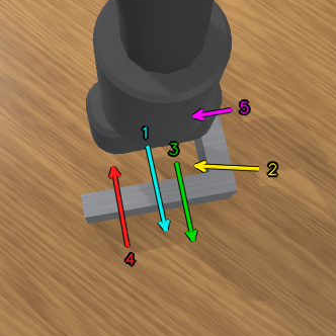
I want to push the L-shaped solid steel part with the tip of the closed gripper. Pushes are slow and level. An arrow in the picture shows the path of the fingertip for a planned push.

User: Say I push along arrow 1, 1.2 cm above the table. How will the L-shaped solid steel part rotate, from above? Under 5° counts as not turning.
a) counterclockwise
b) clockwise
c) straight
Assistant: a
